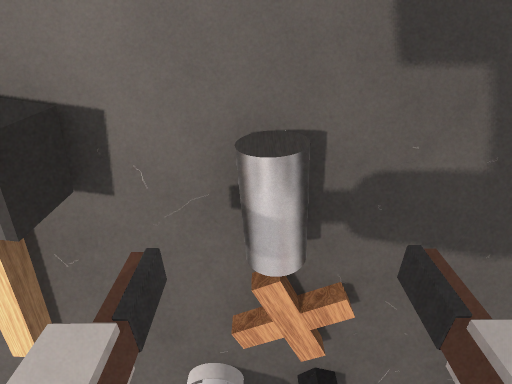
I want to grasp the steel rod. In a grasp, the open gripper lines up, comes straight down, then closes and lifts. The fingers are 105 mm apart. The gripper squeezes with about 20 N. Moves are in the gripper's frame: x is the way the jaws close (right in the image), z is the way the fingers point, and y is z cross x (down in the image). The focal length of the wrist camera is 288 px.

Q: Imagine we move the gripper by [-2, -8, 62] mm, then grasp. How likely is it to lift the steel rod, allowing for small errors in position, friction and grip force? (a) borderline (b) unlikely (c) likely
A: c

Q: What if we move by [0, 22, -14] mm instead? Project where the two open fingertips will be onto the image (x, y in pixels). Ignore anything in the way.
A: [164, 323] and [402, 321]

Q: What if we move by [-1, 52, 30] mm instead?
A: [189, 290] and [358, 289]

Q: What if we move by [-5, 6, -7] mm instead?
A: [151, 285] and [393, 283]

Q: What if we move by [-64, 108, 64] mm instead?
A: [130, 306] and [257, 305]
